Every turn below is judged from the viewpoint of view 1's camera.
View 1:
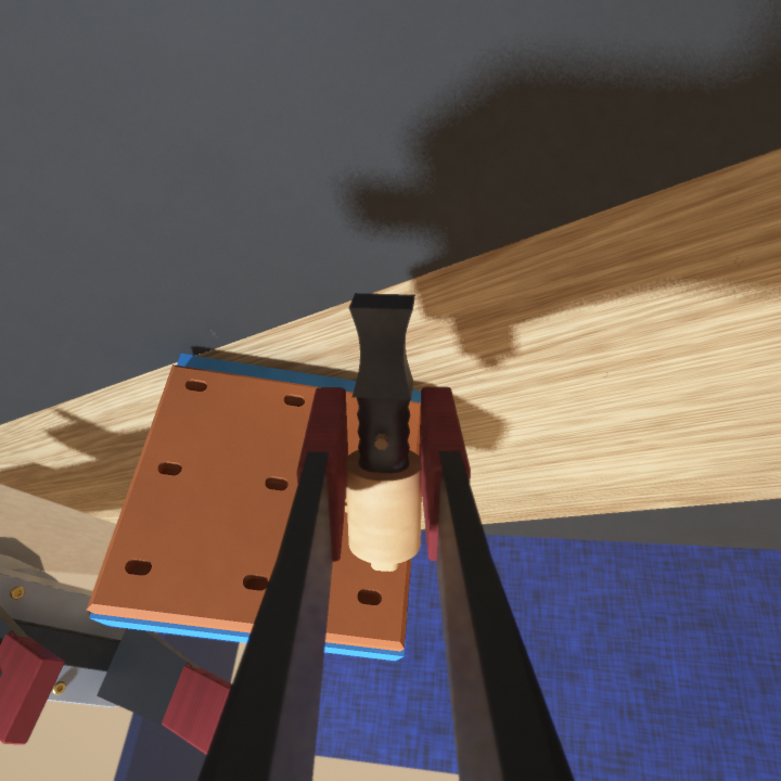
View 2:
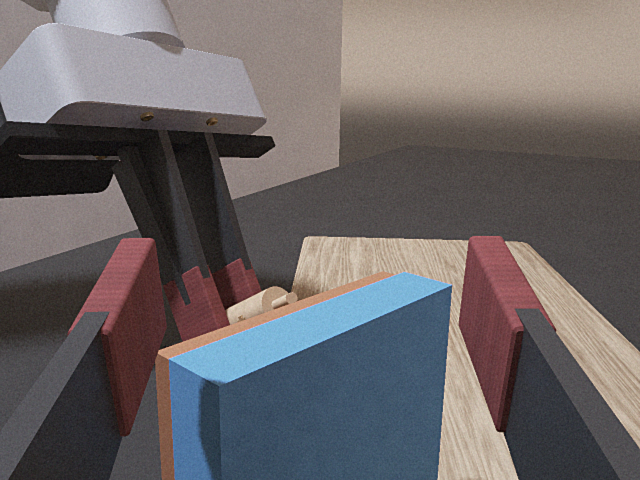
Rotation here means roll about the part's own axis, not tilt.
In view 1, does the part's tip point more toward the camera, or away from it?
away

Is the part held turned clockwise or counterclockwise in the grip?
clockwise

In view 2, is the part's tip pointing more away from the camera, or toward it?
toward
